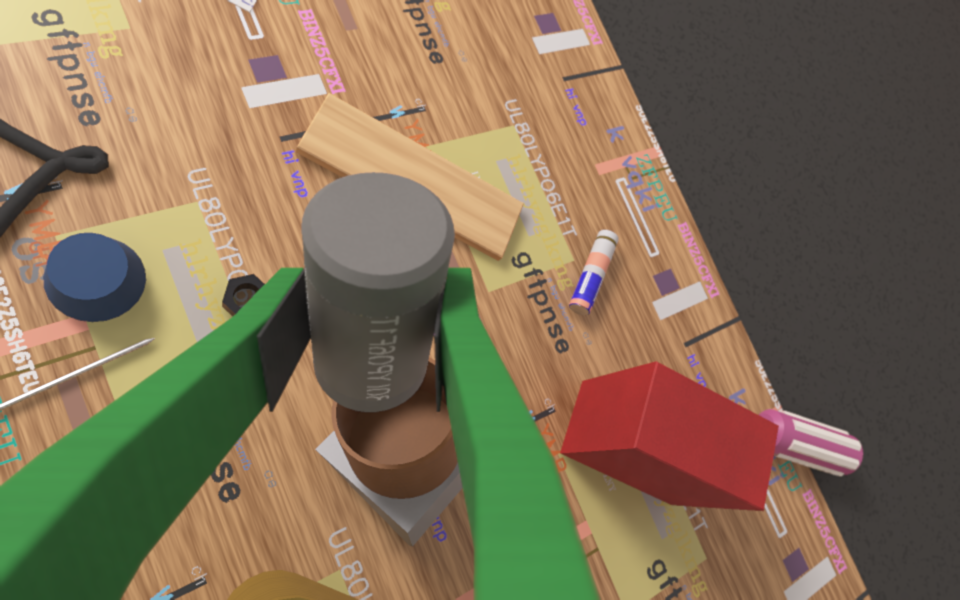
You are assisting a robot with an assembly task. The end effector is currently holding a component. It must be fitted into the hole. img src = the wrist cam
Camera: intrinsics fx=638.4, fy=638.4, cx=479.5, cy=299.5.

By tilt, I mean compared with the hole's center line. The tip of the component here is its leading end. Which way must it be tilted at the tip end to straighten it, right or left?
right
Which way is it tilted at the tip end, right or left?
left
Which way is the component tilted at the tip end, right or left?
Left
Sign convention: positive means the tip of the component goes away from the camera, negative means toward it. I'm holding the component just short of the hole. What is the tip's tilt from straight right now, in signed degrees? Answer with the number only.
3.1
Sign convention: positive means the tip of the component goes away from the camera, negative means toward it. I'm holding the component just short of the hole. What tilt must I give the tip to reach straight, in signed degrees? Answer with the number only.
-3.1
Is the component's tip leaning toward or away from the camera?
It's leaning away from the camera.
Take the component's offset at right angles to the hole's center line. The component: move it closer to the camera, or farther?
Farther
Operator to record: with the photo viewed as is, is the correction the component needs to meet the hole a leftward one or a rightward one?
Rightward
